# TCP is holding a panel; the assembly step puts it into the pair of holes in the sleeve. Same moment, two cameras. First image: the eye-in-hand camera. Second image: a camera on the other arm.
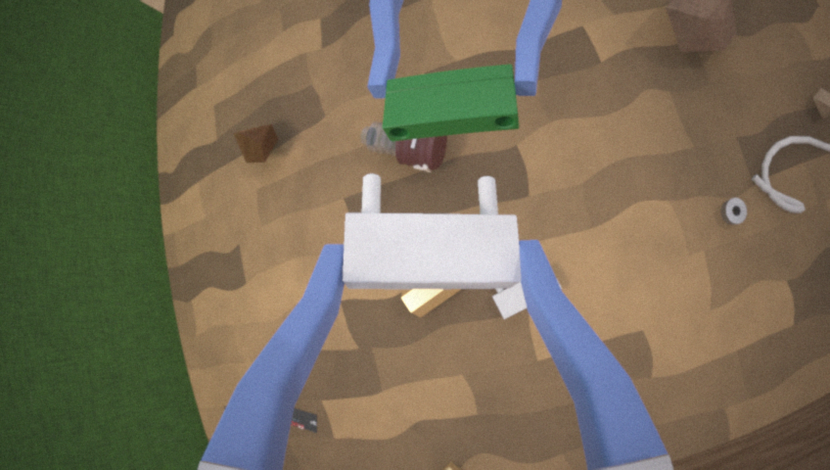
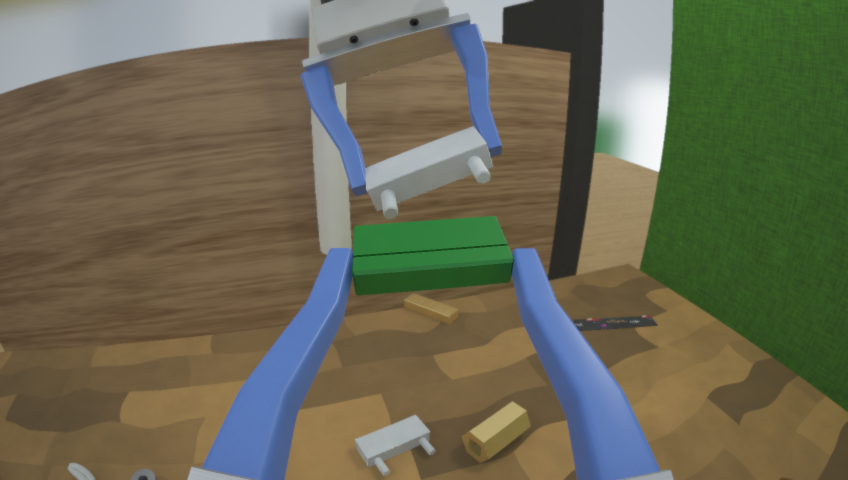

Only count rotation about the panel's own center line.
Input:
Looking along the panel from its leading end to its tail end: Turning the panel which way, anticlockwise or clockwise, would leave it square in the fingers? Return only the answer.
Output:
Clockwise
